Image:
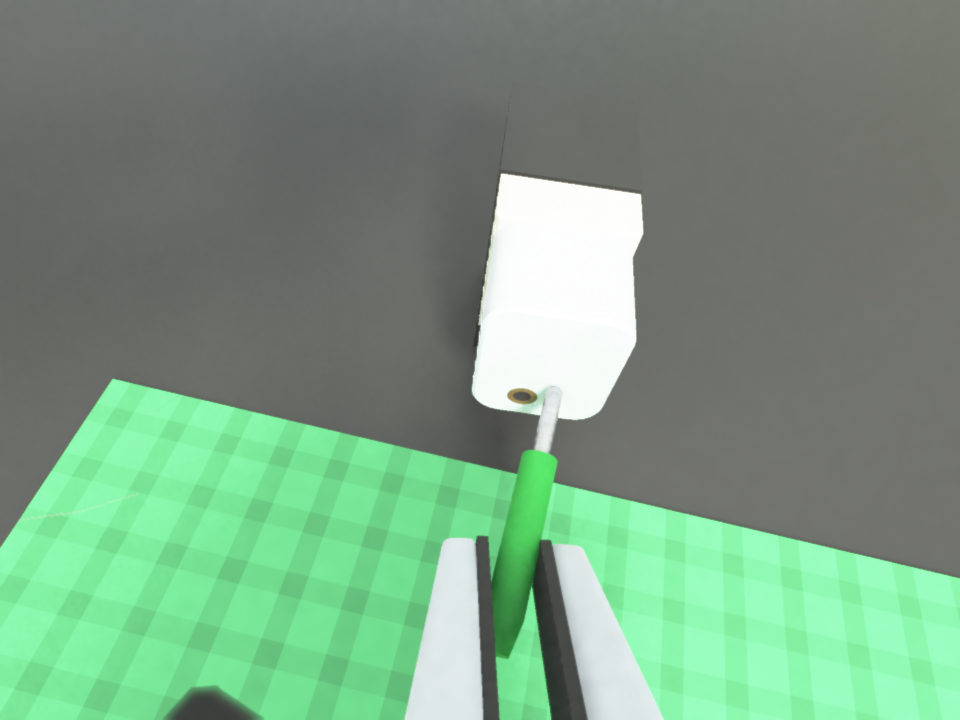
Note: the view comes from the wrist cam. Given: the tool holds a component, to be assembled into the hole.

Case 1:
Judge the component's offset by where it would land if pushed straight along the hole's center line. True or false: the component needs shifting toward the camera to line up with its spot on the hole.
False
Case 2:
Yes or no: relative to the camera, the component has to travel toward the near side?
No
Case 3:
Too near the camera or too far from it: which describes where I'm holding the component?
Too near the camera.
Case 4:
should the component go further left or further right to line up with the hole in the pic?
further left
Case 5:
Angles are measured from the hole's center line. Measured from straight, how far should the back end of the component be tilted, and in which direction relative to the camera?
2°, toward the camera
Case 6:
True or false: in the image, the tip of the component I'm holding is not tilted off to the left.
True
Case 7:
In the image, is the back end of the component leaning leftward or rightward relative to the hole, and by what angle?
Leftward, 9°
